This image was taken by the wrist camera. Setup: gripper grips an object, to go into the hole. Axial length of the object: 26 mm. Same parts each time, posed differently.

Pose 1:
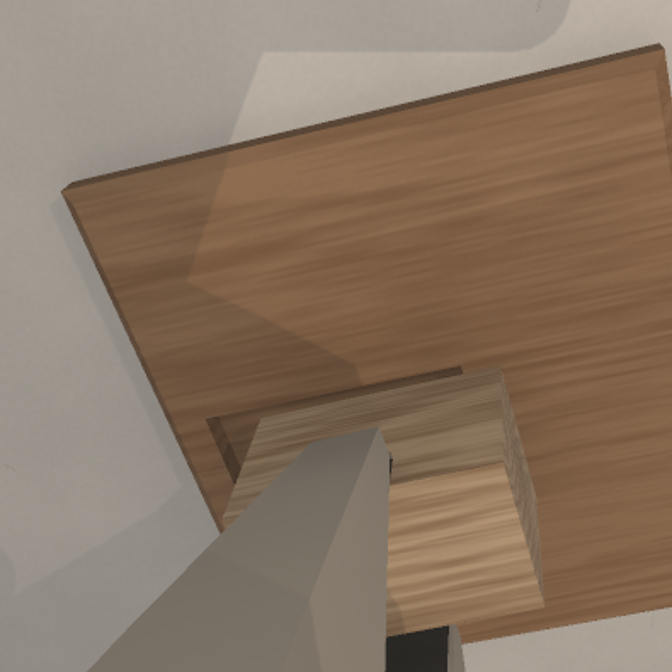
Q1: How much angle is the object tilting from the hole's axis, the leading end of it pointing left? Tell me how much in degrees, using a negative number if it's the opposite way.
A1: 0
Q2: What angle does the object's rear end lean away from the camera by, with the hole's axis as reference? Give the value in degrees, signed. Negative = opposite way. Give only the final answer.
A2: 0
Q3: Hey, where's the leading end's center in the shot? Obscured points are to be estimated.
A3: (402, 458)
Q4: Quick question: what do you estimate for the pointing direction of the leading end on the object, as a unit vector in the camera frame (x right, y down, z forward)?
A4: [-0.01, -0.48, 0.88]

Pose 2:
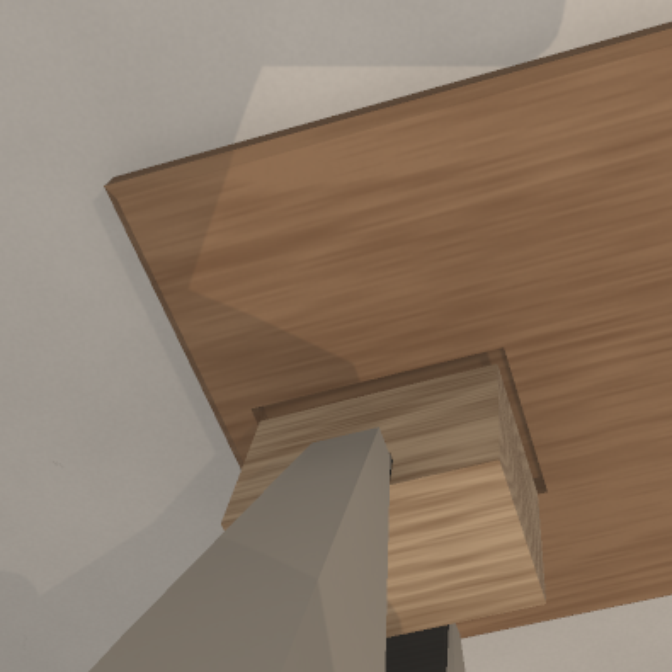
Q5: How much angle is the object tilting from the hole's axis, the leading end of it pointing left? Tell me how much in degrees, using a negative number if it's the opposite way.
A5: 0
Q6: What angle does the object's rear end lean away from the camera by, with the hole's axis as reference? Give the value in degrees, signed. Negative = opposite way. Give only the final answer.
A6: 0
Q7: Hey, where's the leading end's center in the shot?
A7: (402, 458)
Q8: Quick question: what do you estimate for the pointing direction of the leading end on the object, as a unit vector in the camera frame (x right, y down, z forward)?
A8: [-0.01, -0.48, 0.88]

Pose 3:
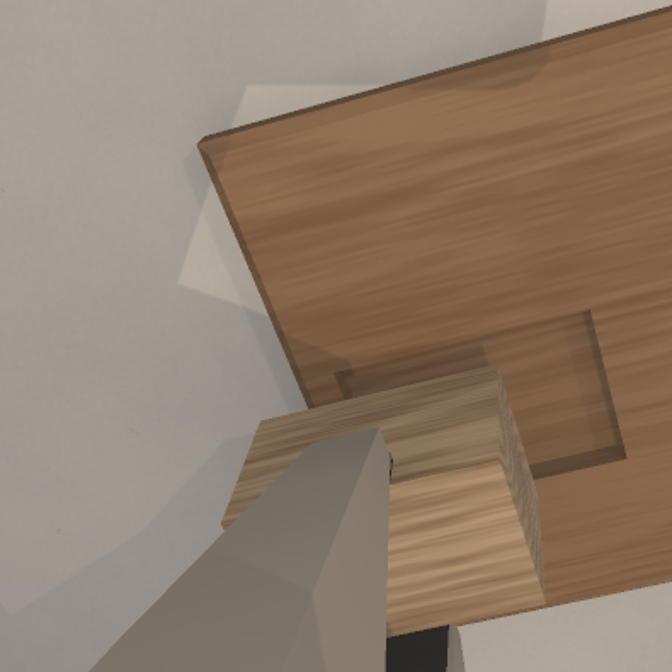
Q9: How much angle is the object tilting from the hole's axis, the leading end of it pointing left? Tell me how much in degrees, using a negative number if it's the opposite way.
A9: 0
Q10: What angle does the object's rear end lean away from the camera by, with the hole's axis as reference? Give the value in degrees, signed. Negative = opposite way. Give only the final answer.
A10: 1
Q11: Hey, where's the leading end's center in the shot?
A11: (402, 458)
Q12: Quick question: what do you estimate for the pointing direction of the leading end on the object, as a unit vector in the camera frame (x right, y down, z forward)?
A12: [-0.01, -0.48, 0.88]

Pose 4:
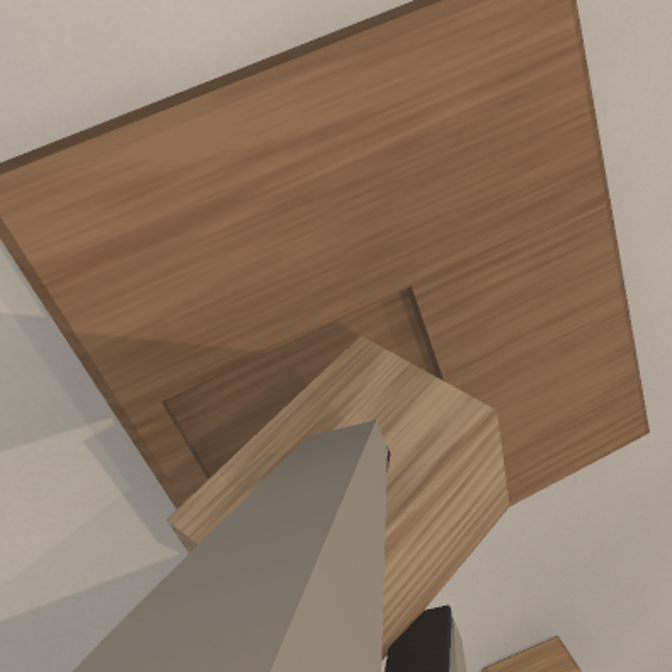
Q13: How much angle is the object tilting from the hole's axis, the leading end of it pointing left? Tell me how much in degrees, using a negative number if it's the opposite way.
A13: 25
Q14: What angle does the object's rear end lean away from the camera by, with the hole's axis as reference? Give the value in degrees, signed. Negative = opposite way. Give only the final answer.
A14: 14
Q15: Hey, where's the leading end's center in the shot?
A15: (291, 471)
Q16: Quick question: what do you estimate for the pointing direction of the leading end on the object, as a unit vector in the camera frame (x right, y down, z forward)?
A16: [-0.80, -0.42, 0.44]

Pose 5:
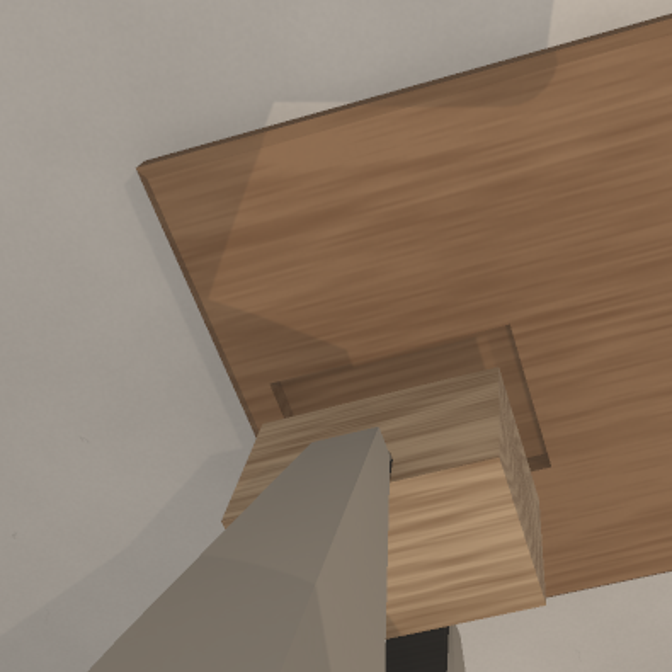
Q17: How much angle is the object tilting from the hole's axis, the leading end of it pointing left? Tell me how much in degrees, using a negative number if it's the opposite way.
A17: 0
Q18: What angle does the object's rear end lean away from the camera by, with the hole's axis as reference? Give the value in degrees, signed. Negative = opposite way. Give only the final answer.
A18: 0
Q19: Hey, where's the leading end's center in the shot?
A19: (403, 462)
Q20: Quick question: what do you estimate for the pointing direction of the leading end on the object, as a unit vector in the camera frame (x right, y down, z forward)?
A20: [0.00, -0.45, 0.89]

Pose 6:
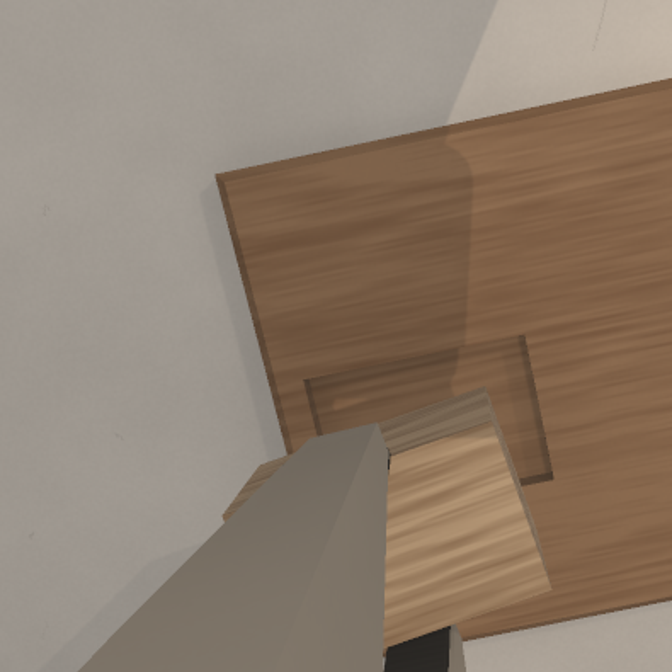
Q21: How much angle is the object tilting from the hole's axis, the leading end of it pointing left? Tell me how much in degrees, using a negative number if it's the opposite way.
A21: 1
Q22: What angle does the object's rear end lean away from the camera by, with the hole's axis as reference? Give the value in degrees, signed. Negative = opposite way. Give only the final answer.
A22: -2
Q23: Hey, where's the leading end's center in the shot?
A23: (399, 497)
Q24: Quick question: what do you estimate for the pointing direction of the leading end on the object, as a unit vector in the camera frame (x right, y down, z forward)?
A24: [-0.04, -0.16, 0.99]

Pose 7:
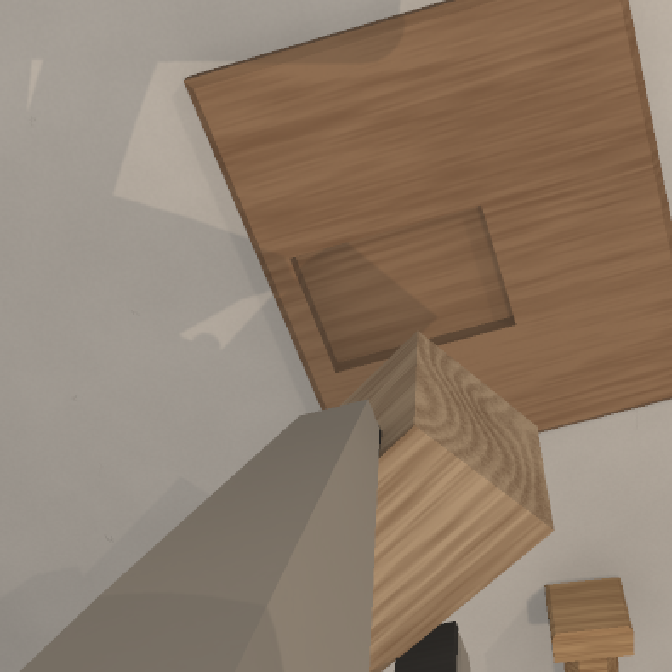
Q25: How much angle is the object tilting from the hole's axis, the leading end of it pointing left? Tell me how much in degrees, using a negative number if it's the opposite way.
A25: 1
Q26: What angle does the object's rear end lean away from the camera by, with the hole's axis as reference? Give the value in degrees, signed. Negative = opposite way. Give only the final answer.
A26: 1
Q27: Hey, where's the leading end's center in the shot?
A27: (396, 456)
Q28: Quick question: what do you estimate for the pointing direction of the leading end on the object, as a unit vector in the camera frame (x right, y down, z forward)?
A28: [-0.06, -0.49, 0.87]
